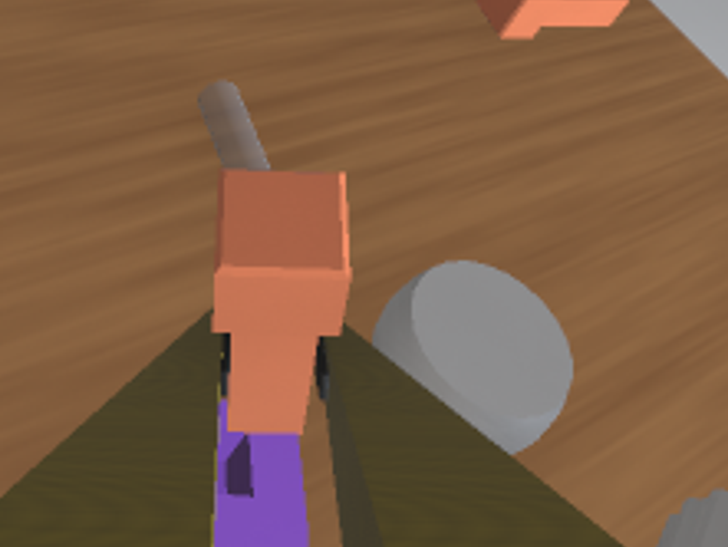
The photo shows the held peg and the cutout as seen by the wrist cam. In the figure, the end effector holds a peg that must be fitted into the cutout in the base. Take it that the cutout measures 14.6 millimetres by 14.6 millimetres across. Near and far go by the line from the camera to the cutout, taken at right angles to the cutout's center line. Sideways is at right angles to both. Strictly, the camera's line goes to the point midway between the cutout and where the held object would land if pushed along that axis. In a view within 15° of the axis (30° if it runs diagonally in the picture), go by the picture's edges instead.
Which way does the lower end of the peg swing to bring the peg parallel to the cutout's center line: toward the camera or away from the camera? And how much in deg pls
Toward, 13°
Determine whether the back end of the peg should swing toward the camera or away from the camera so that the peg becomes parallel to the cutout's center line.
Away
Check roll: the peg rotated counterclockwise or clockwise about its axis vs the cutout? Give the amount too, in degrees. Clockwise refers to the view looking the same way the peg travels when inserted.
Clockwise, 4°
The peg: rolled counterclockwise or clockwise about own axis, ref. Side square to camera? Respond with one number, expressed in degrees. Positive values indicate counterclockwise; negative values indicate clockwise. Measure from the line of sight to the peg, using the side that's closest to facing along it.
5
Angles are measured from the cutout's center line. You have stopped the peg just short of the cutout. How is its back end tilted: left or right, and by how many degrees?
Left, 14°
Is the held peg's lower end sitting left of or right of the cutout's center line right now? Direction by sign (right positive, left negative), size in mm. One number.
0.5
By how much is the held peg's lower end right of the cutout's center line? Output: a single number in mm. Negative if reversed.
0.5
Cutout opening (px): (217, 459)
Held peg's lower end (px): (265, 399)
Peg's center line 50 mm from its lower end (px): (279, 247)
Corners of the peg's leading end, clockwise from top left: (229, 365), (301, 367), (302, 434), (227, 432)
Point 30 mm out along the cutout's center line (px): (270, 387)
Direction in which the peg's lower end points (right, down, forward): [-0.03, 0.64, 0.77]
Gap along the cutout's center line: 24.9 mm
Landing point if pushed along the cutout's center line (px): (221, 458)
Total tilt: 19°
